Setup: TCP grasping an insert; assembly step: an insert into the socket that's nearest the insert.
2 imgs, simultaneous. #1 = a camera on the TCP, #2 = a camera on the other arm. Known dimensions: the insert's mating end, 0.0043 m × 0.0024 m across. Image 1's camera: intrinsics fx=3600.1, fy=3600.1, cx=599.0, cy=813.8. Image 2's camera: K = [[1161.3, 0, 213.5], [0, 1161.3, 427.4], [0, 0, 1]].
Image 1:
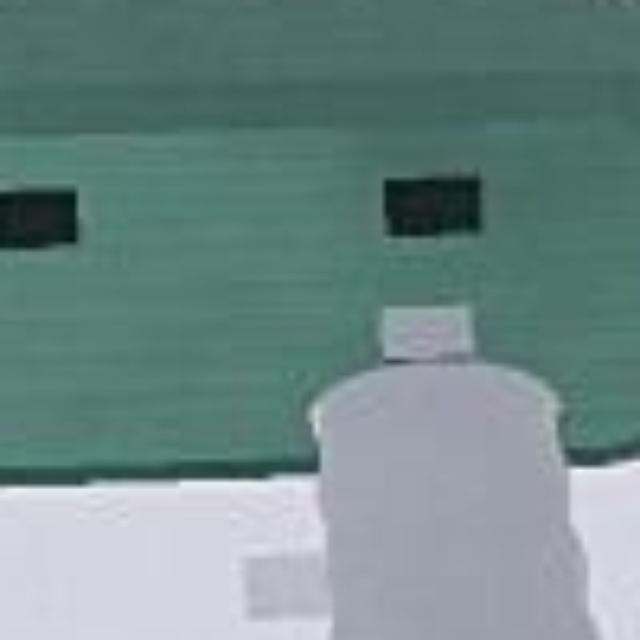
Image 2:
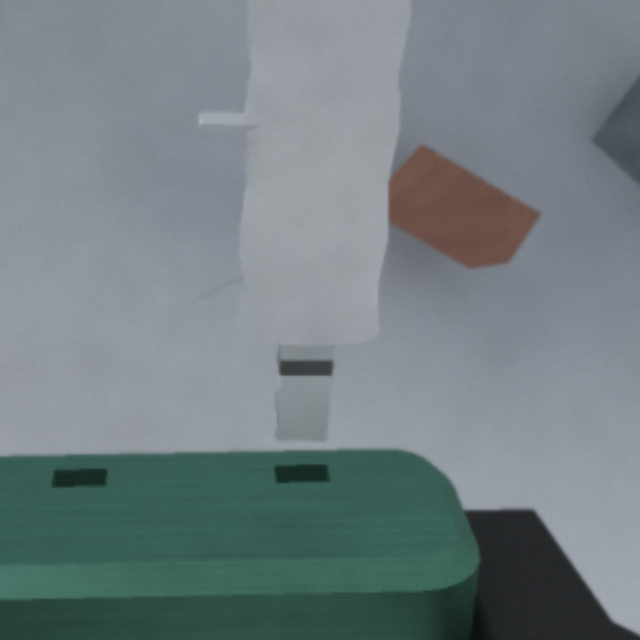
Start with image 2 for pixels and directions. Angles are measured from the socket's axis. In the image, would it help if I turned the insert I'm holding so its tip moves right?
Yes
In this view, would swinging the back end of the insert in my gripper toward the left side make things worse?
No
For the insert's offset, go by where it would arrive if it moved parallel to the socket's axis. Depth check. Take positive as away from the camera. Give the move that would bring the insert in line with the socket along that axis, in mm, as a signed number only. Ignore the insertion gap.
+4.0
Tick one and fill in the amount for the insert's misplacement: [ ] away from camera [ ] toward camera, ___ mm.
Toward camera, 4.0 mm
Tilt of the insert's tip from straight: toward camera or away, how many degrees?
Away, 2°
